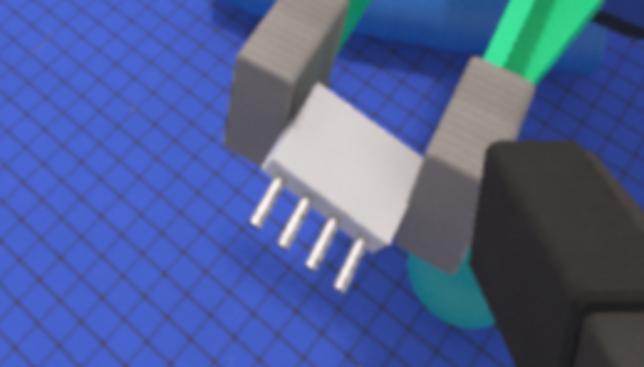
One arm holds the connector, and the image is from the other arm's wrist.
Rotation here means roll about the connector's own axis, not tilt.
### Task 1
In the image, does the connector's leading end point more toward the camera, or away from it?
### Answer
Toward
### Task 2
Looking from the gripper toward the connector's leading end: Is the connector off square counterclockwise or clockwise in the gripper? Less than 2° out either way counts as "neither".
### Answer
Counterclockwise
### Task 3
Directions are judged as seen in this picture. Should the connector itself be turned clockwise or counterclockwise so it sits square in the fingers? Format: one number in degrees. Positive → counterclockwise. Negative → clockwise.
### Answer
17.9
